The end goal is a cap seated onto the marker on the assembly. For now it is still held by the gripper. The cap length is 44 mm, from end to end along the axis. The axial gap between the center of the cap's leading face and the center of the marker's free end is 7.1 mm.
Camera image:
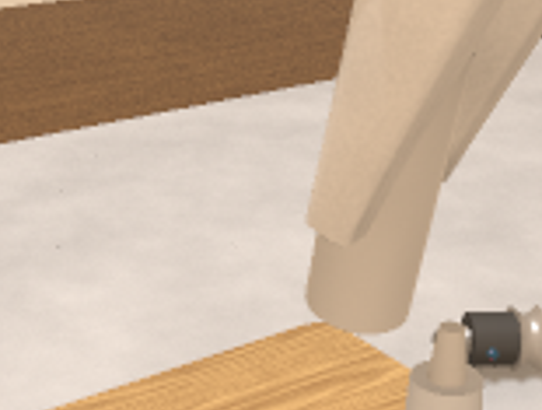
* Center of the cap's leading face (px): x=356, y=303
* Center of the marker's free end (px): x=451, y=326
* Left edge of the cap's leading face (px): x=305, y=293
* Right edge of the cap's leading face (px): x=408, y=313
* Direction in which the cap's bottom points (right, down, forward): [-0.11, 0.82, 0.56]
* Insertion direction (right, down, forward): [-0.01, 0.90, 0.43]
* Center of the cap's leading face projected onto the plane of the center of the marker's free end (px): x=354, y=343
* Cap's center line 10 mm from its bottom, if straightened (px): x=360, y=243
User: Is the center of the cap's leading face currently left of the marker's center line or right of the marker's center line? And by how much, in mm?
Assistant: Left, 15 mm
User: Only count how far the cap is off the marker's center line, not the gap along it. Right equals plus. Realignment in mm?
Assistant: 15 mm
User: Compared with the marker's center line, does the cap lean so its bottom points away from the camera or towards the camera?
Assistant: Away
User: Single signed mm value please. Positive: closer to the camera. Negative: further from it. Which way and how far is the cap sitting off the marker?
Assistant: 9
